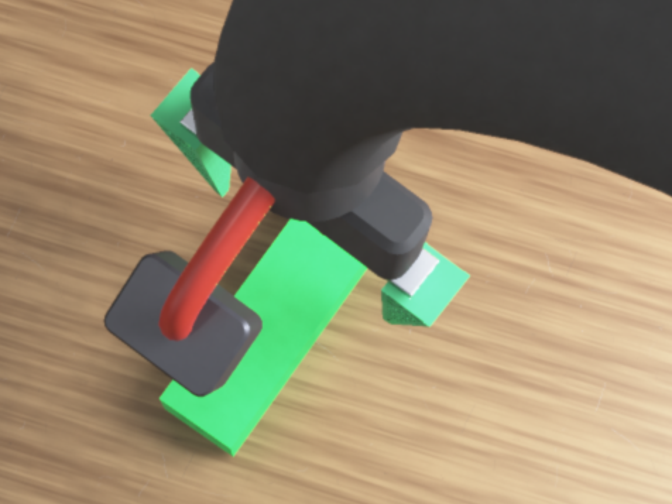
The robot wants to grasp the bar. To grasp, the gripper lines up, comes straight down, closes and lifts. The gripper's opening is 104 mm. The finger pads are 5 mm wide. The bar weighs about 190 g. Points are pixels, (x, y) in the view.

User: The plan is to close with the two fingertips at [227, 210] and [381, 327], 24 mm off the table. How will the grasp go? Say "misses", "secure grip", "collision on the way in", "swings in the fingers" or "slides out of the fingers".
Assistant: secure grip
